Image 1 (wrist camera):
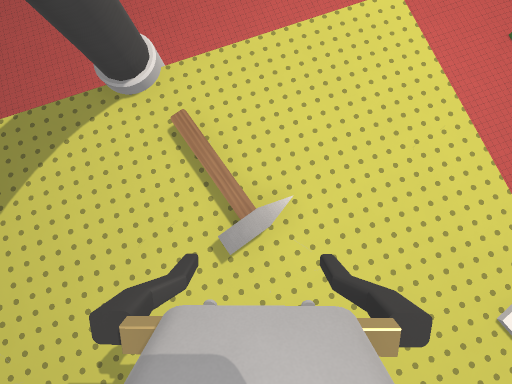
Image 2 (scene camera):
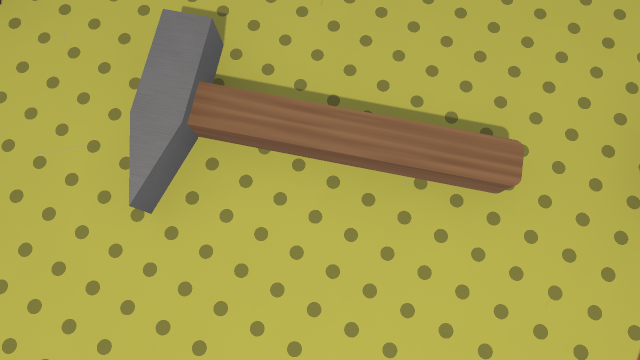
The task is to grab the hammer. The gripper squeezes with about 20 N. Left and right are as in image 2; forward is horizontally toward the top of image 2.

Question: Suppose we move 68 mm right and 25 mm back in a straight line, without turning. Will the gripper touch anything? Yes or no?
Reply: No
